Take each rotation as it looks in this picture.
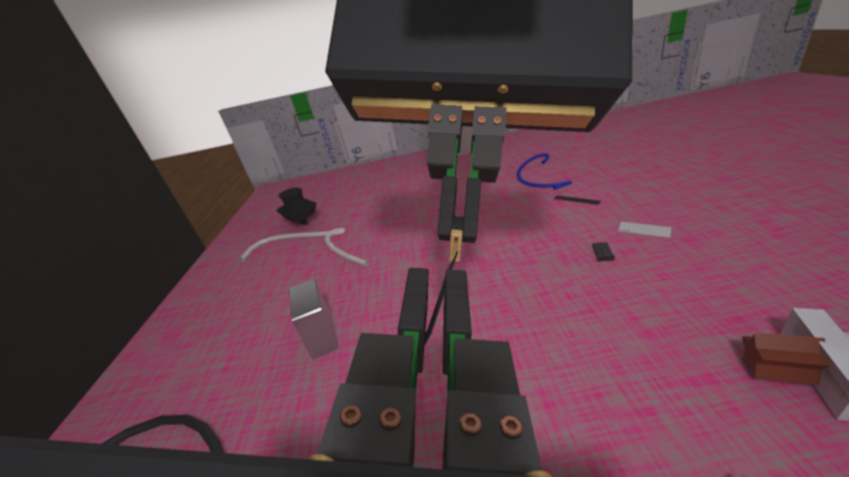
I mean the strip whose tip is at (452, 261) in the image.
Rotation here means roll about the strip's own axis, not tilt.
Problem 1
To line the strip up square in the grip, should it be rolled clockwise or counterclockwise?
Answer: counterclockwise
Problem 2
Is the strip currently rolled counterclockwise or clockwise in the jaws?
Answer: clockwise
